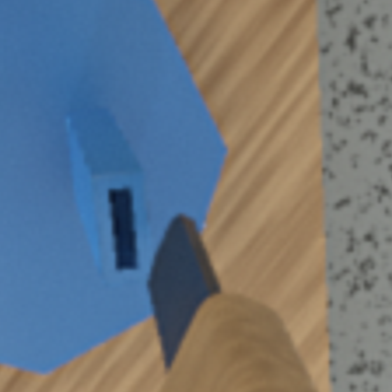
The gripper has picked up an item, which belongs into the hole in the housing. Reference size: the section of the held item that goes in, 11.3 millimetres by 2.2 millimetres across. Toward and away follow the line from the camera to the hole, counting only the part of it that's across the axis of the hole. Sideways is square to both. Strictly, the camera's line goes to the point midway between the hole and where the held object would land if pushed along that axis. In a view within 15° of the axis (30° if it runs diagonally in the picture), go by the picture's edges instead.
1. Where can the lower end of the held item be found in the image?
(166, 238)

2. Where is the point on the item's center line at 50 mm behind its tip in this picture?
(196, 340)

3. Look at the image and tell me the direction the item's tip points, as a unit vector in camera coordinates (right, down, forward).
[-0.09, -0.44, 0.89]

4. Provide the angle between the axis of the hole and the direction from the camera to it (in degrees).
15.2 degrees

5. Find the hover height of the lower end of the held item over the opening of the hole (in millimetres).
7.2 mm

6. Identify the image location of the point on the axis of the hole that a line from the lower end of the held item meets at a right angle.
(129, 241)

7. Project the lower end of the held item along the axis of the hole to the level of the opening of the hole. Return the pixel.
(160, 226)

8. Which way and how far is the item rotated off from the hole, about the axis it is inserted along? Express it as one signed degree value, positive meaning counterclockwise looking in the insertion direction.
-30.5°

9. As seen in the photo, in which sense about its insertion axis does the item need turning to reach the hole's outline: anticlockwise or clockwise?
anticlockwise

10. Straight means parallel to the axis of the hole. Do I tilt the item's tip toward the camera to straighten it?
Yes.

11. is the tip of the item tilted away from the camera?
yes

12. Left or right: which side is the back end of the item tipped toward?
Left

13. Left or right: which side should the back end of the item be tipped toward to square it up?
Right
